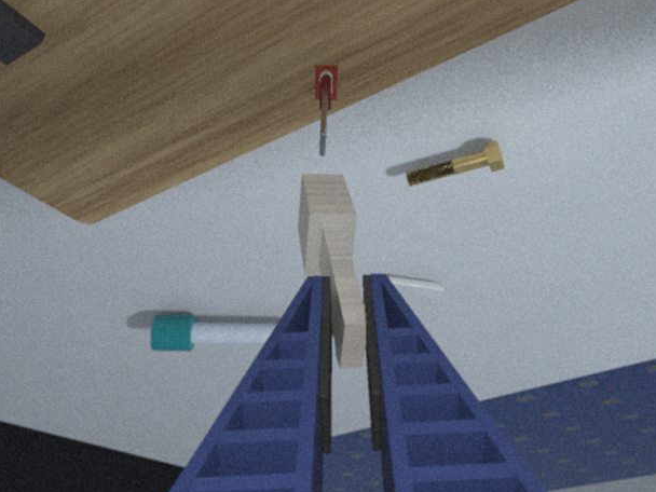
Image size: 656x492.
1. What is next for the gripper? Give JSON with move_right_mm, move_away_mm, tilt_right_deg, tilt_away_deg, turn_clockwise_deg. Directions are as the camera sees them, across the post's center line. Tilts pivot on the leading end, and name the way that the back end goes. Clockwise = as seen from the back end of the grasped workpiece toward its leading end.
{"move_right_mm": -0.3, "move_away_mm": -4.1, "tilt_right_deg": -8, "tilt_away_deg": -3, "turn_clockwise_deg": -4}
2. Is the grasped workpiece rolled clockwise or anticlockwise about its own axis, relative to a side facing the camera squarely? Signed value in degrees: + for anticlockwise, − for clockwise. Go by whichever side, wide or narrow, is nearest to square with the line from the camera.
-16
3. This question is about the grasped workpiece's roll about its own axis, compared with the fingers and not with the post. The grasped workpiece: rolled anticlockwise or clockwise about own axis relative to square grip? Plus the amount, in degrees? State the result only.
7° clockwise
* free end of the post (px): (322, 145)
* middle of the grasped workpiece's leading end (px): (320, 202)
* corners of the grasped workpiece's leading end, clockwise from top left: (301, 173), (343, 173), (337, 229), (297, 229)
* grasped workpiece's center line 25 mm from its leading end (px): (333, 258)
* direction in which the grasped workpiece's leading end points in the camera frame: [-0.17, -0.39, 0.90]
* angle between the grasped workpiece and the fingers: 8°
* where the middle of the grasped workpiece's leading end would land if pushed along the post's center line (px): (322, 158)
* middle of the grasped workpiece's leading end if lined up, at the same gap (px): (320, 187)
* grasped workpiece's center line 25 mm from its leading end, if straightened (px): (317, 252)
